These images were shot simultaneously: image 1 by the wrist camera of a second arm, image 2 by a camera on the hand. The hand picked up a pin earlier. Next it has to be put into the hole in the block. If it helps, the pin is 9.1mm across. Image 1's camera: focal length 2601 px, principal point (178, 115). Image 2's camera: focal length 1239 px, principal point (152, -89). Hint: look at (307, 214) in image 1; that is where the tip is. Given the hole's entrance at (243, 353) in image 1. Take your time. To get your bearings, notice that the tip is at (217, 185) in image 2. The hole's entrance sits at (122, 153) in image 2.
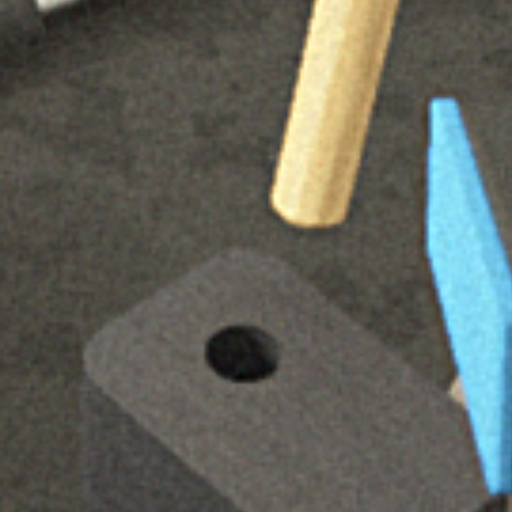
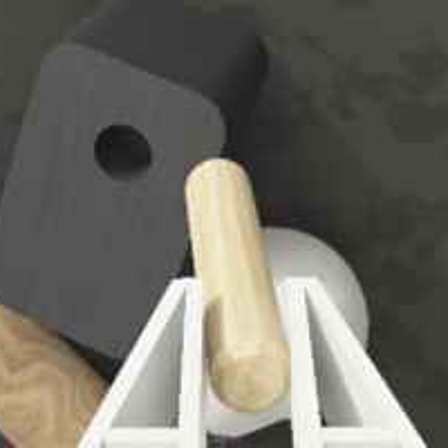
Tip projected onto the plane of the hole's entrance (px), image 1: (302, 262)
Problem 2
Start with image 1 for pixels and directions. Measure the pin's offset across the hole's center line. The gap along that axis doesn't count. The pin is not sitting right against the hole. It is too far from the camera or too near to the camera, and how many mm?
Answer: Too far from the camera, by 16 mm.
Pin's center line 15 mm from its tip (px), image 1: (332, 106)
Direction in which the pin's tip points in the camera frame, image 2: [-0.03, -0.22, 0.98]
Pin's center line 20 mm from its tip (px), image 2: (229, 253)
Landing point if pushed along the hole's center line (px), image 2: (231, 160)
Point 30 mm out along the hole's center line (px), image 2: (50, 245)
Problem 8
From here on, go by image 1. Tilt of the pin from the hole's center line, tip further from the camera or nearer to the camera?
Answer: Nearer
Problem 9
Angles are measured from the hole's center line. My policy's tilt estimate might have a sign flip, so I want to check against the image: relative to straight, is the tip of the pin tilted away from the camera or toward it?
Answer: The tip is tilted toward the camera.
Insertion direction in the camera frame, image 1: [-0.03, 0.73, 0.69]
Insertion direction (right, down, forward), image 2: [0.29, -0.22, 0.93]
